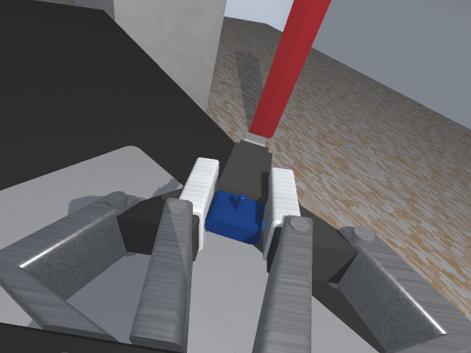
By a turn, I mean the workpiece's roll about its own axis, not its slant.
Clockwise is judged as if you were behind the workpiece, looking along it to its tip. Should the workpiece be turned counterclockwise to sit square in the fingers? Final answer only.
yes
